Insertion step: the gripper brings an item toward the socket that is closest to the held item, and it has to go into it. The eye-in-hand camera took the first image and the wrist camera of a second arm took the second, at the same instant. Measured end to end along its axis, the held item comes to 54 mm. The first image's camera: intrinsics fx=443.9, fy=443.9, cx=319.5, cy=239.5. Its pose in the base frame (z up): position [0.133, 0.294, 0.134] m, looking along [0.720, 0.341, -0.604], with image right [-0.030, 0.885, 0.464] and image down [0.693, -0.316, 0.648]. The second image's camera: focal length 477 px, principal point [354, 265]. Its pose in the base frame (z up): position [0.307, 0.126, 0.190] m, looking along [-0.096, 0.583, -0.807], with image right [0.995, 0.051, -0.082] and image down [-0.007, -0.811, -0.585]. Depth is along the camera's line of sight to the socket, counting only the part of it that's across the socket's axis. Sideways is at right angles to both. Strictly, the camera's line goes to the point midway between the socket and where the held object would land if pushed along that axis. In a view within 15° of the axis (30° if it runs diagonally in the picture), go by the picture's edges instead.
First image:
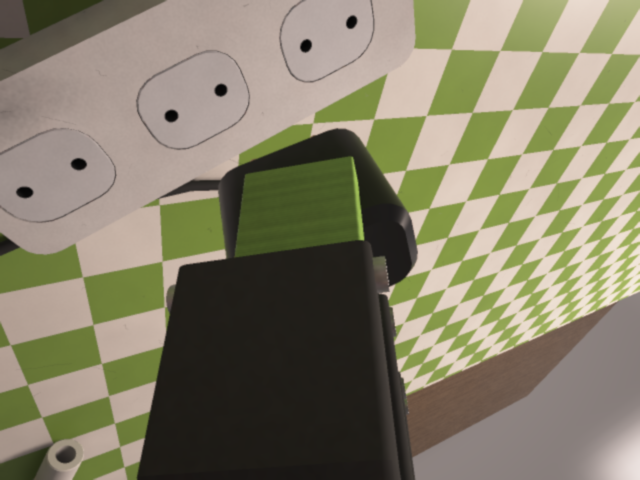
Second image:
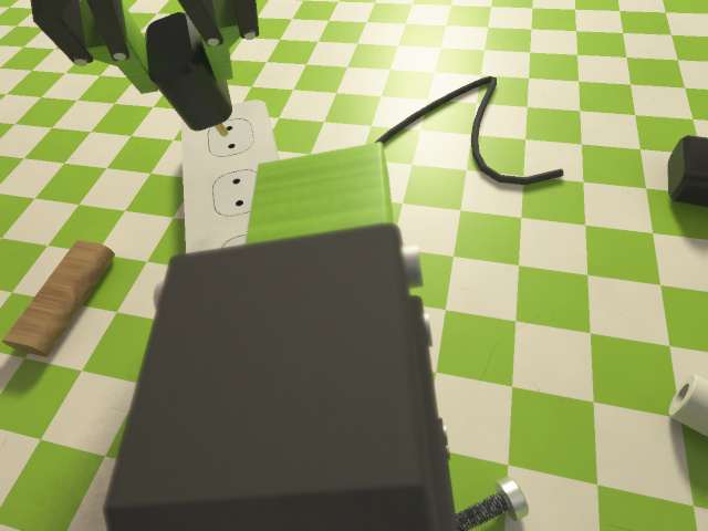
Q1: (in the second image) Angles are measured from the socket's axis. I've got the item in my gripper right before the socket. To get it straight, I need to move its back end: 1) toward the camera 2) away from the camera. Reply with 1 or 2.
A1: 2
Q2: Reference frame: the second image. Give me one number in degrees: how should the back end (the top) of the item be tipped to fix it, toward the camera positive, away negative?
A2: -10.4°
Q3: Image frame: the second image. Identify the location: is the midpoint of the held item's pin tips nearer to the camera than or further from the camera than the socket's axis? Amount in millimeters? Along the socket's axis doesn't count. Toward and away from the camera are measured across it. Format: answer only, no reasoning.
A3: Further, 13.8 mm
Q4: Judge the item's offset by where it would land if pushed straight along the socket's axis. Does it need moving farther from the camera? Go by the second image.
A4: No.
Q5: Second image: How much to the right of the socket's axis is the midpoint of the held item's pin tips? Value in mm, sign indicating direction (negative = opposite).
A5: 6.0
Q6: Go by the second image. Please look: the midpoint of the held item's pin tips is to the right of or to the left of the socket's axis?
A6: Right
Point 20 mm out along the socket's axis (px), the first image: [215, 132]
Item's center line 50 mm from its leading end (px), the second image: [173, 49]
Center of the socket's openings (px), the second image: [237, 192]
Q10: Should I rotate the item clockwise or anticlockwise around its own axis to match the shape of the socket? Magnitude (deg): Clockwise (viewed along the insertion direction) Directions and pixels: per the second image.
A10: Anticlockwise, 0.2 degrees
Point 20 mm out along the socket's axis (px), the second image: [228, 166]
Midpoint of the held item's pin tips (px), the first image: [284, 152]
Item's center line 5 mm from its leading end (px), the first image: [287, 160]
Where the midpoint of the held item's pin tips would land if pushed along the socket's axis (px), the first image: [238, 93]
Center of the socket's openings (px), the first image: [196, 103]
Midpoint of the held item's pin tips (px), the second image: [222, 120]
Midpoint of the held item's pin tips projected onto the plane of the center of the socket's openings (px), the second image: [242, 174]
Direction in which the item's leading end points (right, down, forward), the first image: [-0.24, -0.63, 0.74]
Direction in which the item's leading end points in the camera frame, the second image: [0.19, 0.37, 0.91]
